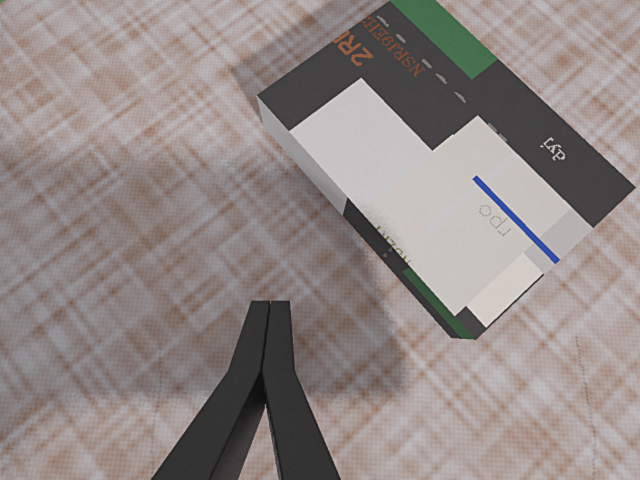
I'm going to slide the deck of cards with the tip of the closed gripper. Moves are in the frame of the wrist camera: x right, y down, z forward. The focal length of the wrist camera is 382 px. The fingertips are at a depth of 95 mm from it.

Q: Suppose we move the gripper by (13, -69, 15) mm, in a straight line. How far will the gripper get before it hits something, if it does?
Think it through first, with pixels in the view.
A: Path of the gripper's tip: (272, 320) to (324, 71)
Height above the table: 9 mm to 10 mm
After 36 mm, a finger hits the deck of cards at (316, 164).
Answer: About 36 mm

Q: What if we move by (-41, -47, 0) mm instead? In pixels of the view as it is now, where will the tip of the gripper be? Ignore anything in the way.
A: (105, 131)
